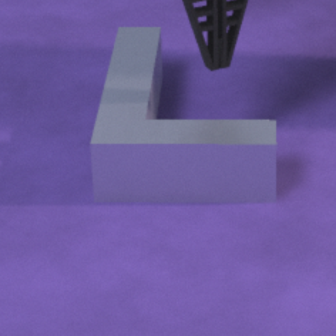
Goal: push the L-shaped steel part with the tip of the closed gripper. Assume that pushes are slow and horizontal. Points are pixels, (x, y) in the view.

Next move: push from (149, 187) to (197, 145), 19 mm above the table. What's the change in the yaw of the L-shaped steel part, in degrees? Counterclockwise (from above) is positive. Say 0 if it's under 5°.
18
